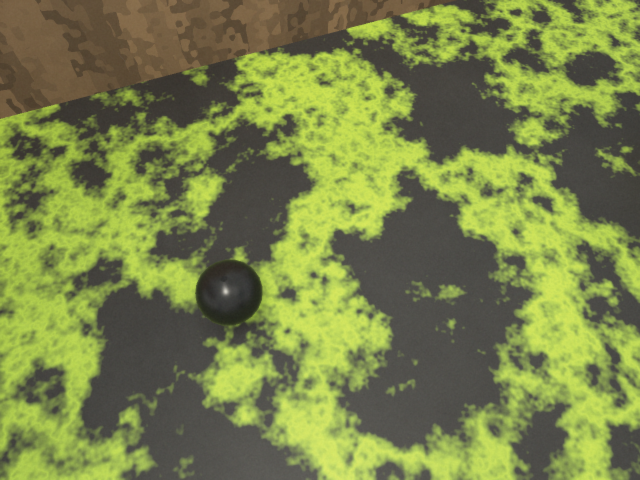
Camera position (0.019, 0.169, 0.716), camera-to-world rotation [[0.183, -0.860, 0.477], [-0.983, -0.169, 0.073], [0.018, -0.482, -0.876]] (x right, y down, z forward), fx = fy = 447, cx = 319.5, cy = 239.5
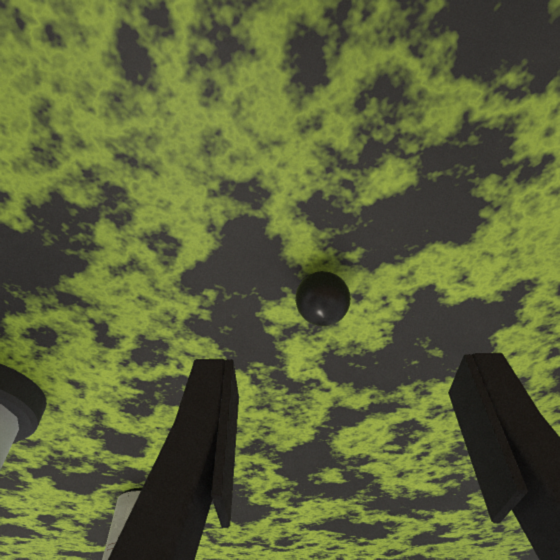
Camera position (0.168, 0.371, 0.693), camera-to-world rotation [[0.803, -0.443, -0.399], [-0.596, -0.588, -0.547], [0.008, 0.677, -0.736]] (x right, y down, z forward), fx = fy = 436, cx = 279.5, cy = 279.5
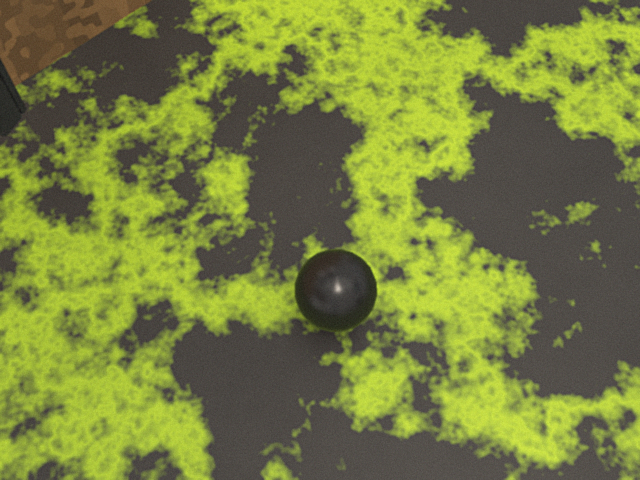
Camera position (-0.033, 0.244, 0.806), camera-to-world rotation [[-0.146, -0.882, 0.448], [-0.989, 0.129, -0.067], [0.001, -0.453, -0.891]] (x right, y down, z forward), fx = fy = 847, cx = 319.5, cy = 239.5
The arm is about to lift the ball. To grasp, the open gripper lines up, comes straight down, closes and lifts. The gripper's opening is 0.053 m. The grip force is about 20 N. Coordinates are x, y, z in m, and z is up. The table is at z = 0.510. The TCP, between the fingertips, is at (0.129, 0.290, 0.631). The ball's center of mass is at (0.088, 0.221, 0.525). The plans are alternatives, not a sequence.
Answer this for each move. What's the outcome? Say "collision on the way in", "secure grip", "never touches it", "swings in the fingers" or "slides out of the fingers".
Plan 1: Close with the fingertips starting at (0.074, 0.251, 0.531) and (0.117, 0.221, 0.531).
slides out of the fingers
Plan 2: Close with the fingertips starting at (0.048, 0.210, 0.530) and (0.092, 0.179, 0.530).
never touches it
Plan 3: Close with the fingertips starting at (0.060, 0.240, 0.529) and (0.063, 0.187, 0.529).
never touches it
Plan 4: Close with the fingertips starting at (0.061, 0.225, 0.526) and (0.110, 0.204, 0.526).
secure grip
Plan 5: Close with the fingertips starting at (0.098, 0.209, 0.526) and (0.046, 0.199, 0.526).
collision on the way in
